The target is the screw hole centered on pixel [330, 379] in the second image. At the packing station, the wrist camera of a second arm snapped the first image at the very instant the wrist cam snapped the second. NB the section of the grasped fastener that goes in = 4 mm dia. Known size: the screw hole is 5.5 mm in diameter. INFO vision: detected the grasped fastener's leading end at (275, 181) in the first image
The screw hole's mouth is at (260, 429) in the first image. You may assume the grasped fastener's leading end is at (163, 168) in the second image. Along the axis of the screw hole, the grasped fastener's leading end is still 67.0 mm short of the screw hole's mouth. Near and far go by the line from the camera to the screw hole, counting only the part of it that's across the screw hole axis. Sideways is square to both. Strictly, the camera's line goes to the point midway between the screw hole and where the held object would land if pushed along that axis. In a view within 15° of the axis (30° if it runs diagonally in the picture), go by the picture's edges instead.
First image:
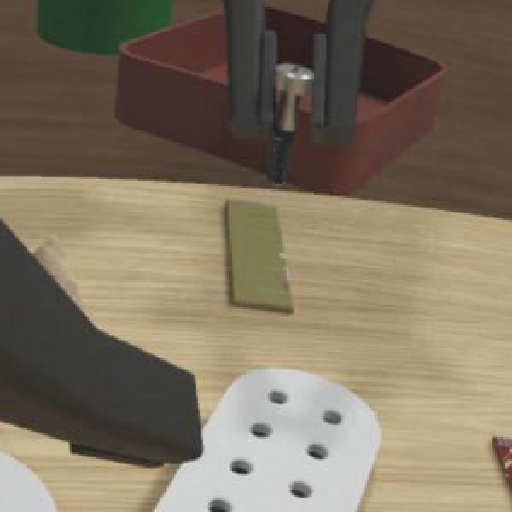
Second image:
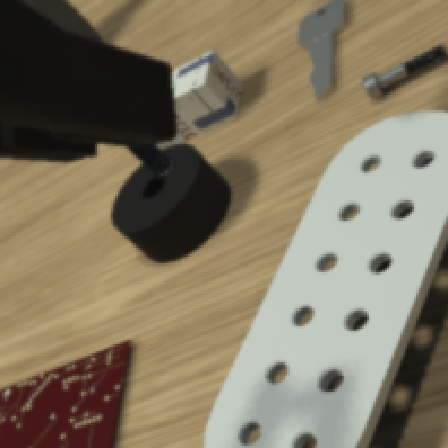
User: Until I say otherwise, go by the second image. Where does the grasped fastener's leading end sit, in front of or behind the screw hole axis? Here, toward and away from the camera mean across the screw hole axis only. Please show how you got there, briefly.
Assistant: The second image: tip at (163, 168), screw hole at (330, 379)
The first image: tip at (275, 181), screw hole at (260, 429)
Let g be the gap along the axis, d the offset away from the second image's camera, and s the offset downward in the second image
s ≈ -6.4 mm
In the second image it looks 42.8 mm out along the axis: 0.7 g + 0.71 d + 0.02 s = 42.8
In the first image it looks 50.7 mm out along the axis: 0.77 g - 0.39 d + 0.5 s = 50.7
Solving: g = 67.1 mm, d = -5.7 mm
Final answer: In front
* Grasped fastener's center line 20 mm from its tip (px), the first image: (291, 92)
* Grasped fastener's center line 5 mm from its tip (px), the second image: (144, 148)
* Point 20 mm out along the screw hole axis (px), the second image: (278, 329)
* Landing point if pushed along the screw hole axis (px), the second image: (367, 372)
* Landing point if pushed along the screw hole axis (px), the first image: (226, 424)
